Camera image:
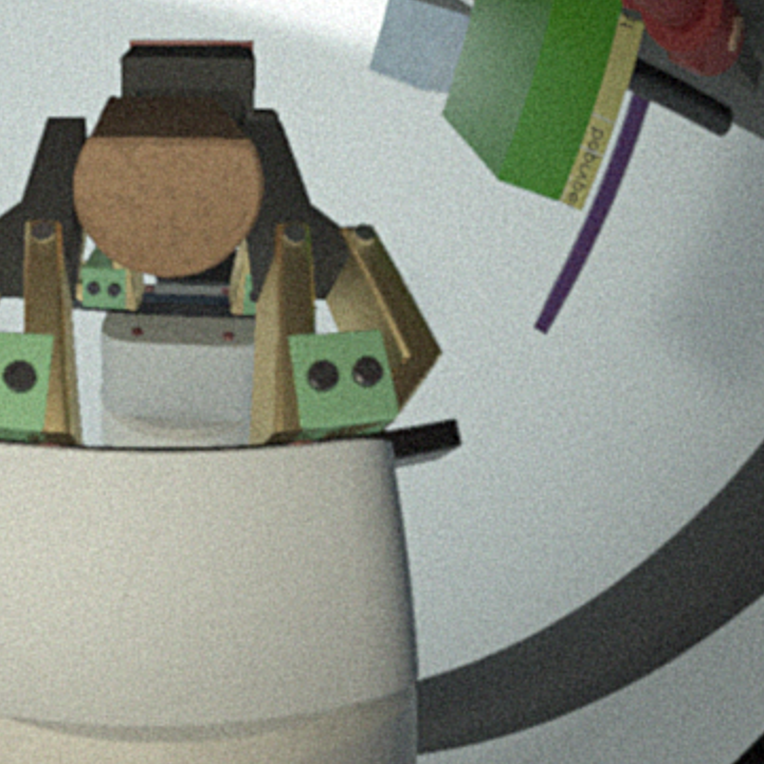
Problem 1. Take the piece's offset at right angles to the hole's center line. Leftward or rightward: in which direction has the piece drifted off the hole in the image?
Leftward
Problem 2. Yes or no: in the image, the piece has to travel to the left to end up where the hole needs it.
No
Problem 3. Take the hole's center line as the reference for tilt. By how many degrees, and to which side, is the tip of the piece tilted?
6° to the left
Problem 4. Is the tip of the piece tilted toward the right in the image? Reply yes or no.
no
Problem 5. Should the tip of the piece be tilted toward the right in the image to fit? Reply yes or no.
yes
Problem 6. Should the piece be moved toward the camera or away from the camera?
toward the camera
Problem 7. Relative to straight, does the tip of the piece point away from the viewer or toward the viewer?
away
